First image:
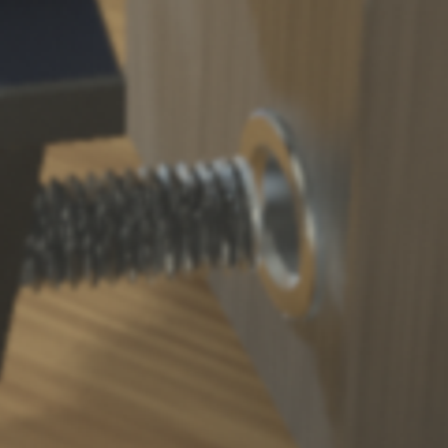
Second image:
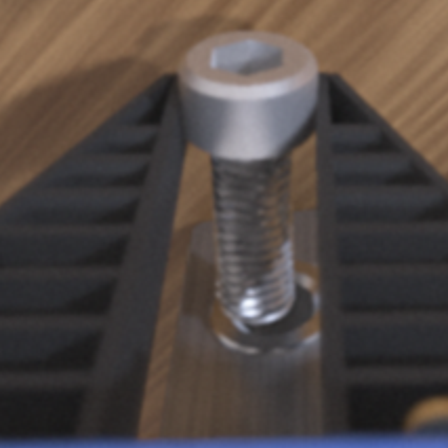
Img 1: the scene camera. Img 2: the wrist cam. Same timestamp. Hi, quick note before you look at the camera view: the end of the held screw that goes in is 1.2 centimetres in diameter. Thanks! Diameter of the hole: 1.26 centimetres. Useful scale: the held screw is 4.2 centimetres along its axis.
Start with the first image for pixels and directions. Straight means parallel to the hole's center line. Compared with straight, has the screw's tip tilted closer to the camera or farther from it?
Closer to the camera.

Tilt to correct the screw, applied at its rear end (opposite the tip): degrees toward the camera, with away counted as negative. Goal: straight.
6.4°

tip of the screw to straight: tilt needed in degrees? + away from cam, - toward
+6.4°

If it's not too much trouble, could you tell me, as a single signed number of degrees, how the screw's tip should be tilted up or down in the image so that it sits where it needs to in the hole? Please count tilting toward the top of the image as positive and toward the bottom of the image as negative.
+3.8°

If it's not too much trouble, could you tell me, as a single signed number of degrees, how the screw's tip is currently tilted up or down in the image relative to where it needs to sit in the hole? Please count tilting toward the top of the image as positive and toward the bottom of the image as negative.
-3.8°

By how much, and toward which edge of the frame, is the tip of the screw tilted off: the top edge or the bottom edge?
3.8° toward the bottom edge

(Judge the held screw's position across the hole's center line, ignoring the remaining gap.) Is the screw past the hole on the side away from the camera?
No

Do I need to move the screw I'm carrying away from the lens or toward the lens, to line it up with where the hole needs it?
I need to move it away from the lens.

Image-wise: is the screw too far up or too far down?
Too far up

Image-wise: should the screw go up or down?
Down
